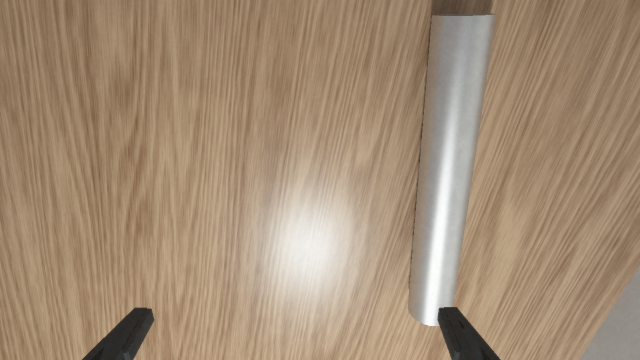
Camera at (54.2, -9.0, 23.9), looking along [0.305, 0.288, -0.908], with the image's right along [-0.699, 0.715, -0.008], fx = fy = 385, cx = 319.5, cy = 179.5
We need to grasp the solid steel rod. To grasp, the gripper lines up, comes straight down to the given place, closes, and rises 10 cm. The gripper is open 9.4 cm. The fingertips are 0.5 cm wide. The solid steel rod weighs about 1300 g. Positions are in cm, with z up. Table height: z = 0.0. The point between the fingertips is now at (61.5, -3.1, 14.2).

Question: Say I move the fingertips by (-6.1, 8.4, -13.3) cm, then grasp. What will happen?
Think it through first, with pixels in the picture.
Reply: Open fingertips: (393, 183) and (537, 182)
Their height above the table: 1.0 cm
Way in: clear.
The fingers overlap it by 2.3 cm from their tips.
Width at the pads: 3.1 cm
Once gripped, the pads press on it head-on.
Weight: about 1300 g
Center of mass: (443, 187), 0.0 cm horizontally from the middle of where it's gripped
The pads can hold that.
Answer: It's held firmly, and lifts cleanly.
